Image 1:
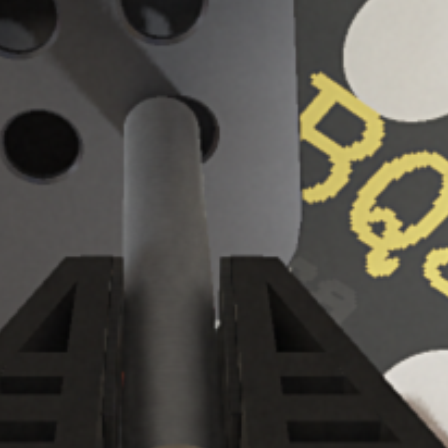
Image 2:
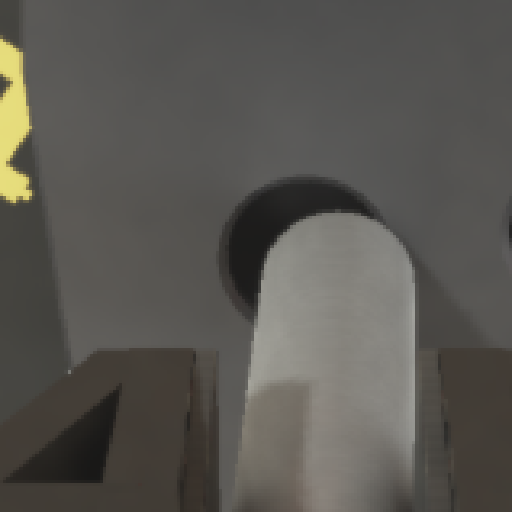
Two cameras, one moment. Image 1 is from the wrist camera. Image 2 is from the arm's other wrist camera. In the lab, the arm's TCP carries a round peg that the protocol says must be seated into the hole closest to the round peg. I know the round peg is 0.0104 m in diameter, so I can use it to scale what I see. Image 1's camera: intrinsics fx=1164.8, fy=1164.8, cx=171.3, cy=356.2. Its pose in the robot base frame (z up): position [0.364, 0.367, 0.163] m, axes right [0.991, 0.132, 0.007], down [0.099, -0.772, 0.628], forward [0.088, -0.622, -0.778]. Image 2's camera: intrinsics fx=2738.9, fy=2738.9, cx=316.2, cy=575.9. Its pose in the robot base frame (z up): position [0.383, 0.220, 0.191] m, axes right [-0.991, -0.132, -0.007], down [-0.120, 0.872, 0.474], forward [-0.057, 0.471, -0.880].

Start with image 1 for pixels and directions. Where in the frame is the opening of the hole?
(176, 134)
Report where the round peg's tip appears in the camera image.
(161, 130)
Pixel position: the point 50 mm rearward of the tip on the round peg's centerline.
(171, 368)
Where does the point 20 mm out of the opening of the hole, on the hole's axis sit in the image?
(178, 210)
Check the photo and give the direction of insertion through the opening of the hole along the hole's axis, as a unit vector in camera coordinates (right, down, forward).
[-0.01, -0.63, 0.78]
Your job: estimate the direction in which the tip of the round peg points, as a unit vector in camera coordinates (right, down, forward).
[-0.03, -0.65, 0.76]
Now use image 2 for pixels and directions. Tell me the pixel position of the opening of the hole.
(306, 259)
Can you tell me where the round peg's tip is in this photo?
(338, 284)
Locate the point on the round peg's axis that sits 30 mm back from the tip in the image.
(327, 464)
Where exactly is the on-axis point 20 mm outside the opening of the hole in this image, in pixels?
(303, 380)
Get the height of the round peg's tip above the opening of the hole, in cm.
0.13 cm
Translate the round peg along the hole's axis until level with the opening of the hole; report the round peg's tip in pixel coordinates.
(338, 277)
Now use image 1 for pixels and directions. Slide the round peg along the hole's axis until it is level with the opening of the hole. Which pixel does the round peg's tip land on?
(161, 126)
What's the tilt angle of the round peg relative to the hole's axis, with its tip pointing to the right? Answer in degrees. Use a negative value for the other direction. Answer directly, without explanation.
-1
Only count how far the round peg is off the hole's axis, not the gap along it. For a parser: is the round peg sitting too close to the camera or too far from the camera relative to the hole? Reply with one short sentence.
It is too close to the camera.
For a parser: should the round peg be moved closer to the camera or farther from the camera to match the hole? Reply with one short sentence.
It should be moved farther from the camera.
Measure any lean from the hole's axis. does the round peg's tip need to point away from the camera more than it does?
yes
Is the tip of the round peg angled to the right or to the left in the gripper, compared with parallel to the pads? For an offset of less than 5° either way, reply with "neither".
neither
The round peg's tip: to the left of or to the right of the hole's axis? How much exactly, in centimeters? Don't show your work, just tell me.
Left, 0.22 cm
